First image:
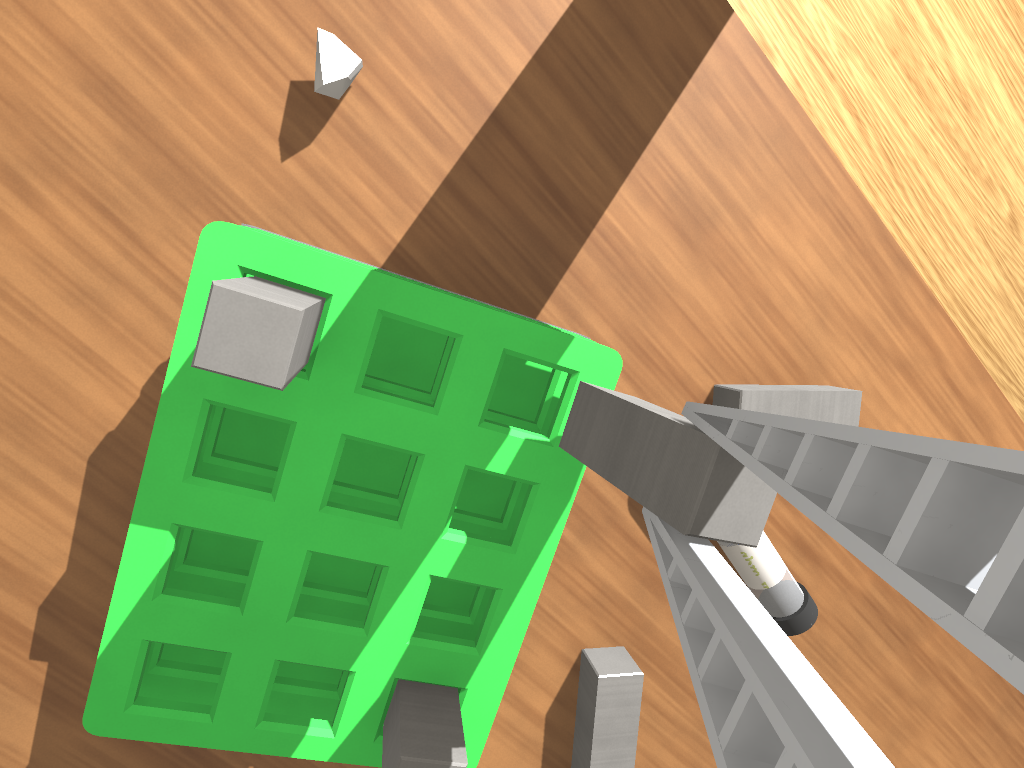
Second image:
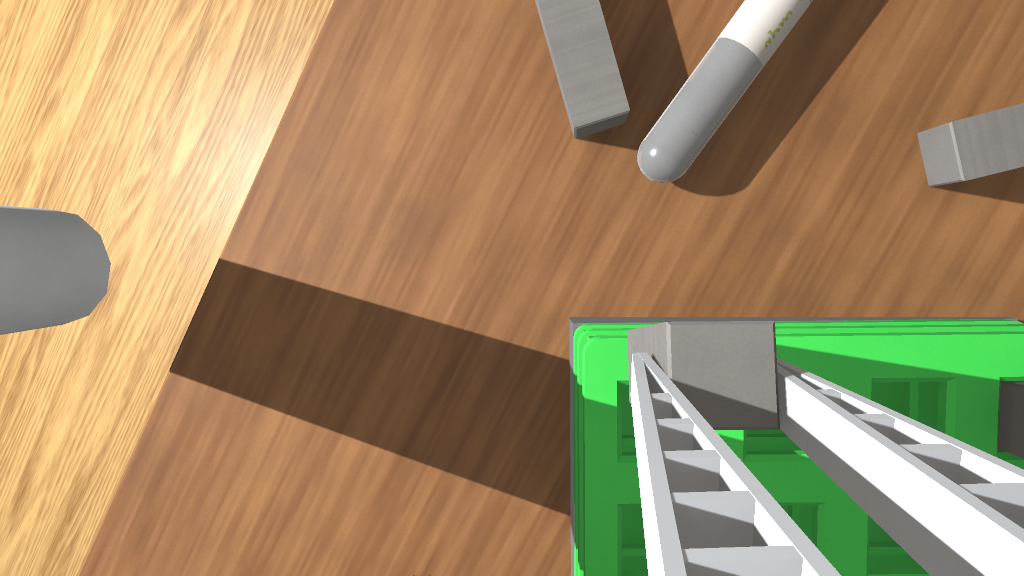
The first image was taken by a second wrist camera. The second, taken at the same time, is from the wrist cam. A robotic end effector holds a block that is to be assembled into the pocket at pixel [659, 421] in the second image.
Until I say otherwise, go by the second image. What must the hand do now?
Tilt the block's tail end 3° right and 9° down in the image, pivoting on its leading end. Move the block 1.6 mm right and 22.5 mm down in the image. Then slide it straight in.
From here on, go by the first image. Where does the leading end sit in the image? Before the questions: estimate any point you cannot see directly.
(596, 420)
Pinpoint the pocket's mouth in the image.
(529, 398)
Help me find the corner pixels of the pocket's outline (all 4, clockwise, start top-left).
(507, 354), (573, 375), (550, 440), (484, 422)
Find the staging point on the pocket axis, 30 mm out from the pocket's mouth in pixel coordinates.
(550, 421)
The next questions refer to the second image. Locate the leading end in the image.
(664, 365)
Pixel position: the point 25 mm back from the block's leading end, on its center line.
(679, 368)
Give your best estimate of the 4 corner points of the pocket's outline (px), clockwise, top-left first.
(622, 386), (696, 385), (695, 457), (622, 457)
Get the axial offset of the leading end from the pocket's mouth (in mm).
12.2
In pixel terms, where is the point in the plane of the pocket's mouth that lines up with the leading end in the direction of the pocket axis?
(655, 359)
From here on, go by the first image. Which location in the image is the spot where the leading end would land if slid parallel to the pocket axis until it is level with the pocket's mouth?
(586, 411)
